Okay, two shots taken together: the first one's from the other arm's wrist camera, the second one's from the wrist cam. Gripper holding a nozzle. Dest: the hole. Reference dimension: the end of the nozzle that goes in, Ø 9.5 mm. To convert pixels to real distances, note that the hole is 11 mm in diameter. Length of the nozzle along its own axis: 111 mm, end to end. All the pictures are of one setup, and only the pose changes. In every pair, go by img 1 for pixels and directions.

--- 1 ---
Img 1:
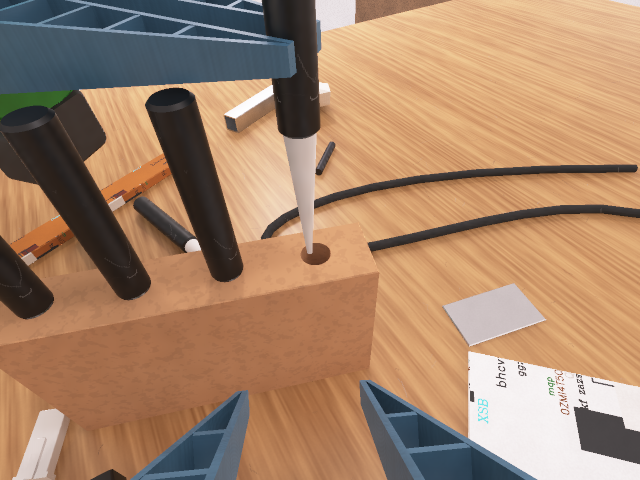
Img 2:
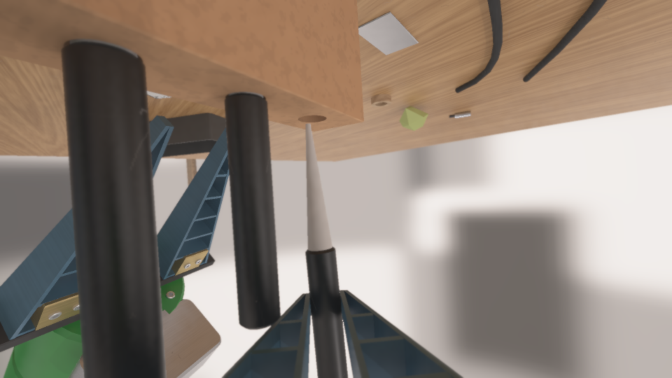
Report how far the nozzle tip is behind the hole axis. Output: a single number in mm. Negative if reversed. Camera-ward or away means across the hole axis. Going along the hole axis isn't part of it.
-1.0
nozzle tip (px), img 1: (309, 252)
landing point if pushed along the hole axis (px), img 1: (310, 256)
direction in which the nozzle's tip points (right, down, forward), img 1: [0.04, 0.73, 0.69]

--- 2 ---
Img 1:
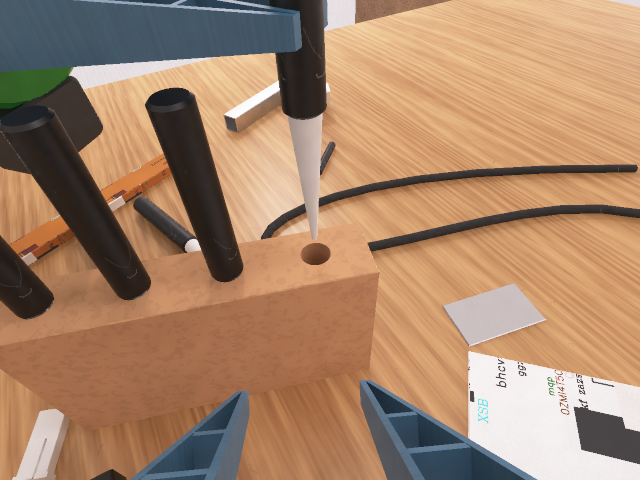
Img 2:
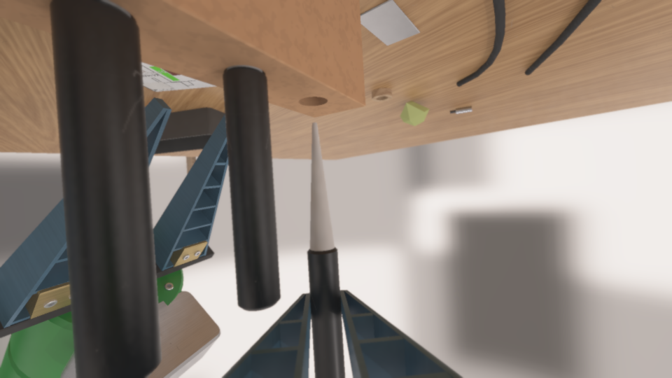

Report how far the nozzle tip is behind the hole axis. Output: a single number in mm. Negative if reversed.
0.0
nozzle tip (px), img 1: (314, 238)
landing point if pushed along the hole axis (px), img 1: (315, 253)
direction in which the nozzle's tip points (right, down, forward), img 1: [0.04, 0.70, 0.71]
